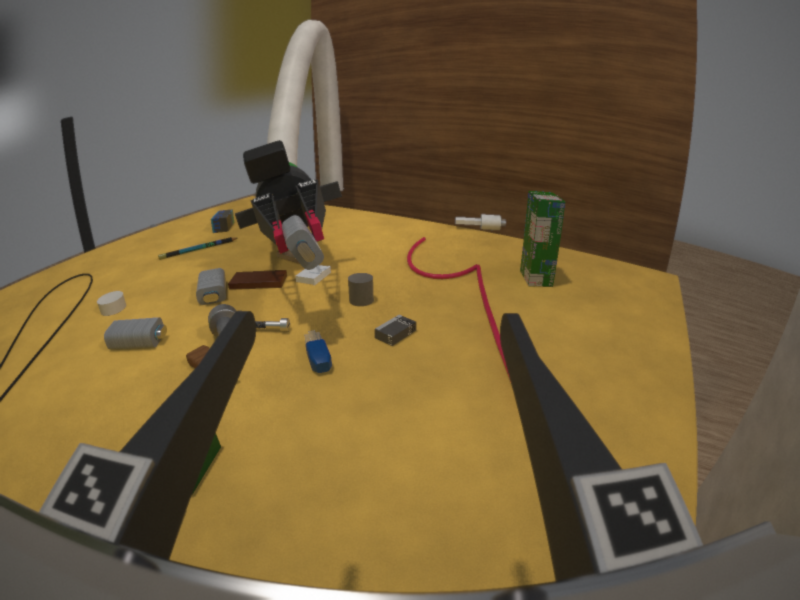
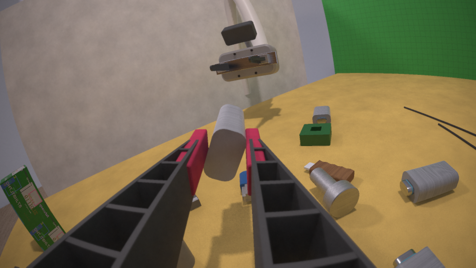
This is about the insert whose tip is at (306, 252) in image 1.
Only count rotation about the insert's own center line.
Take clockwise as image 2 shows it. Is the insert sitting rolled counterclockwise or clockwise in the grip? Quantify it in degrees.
clockwise, 19°
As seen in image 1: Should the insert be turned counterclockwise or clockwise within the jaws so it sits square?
clockwise
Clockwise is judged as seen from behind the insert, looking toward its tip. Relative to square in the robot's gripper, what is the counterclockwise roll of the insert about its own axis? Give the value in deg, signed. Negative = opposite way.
-19
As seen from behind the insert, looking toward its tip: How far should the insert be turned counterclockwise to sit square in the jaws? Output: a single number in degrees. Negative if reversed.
+19
